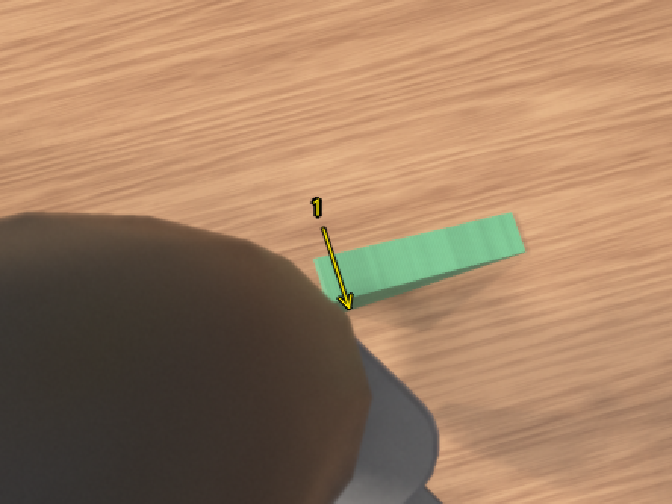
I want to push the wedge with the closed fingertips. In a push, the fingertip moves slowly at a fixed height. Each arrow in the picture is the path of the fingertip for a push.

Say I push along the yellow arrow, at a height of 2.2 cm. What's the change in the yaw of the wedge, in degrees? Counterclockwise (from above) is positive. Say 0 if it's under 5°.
34
